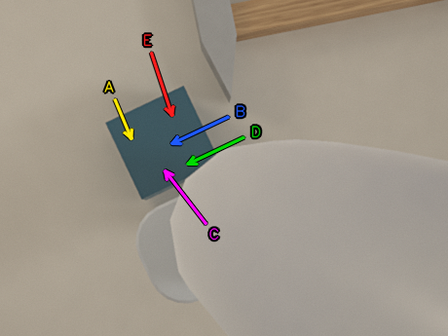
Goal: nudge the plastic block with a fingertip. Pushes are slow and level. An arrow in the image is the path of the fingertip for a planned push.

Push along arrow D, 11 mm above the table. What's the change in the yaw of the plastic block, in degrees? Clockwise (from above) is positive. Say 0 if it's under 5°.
18
